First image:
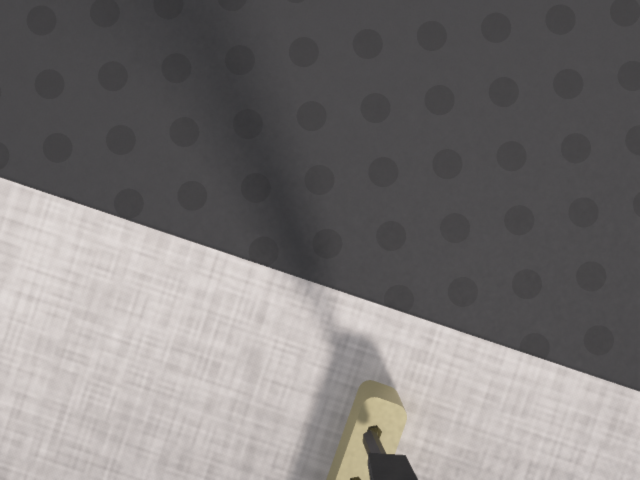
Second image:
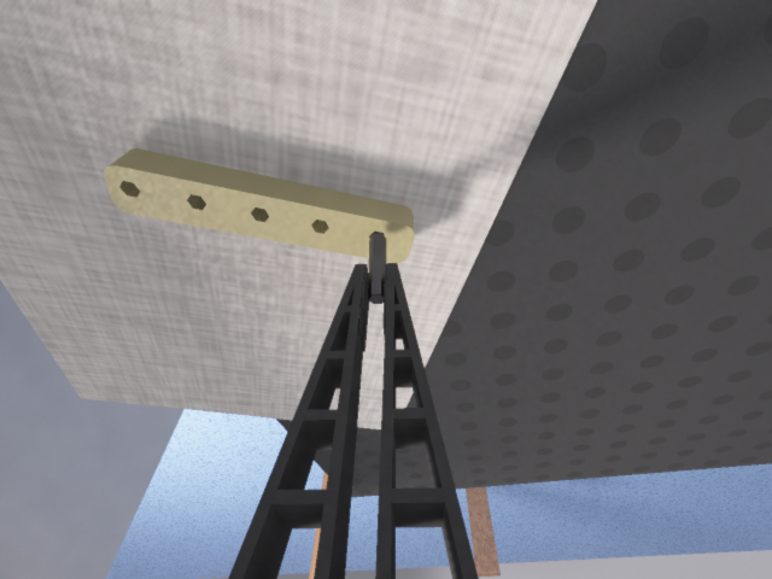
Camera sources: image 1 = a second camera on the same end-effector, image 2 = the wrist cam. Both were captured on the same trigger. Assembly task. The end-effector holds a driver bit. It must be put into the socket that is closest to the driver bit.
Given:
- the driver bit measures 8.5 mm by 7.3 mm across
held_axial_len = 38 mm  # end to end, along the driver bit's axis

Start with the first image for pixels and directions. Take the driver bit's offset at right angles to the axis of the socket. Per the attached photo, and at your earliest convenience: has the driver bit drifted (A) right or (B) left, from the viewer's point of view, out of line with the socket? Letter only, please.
B
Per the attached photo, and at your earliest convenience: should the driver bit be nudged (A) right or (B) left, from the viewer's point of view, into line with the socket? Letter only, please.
A
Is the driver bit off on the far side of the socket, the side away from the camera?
No
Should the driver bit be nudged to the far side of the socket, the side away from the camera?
Yes
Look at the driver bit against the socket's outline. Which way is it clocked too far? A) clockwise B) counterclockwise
B
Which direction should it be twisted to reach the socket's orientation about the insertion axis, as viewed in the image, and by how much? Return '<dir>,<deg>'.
clockwise,16
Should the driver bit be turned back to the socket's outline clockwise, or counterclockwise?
clockwise
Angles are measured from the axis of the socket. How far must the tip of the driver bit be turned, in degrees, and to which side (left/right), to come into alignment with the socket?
9 degrees, right
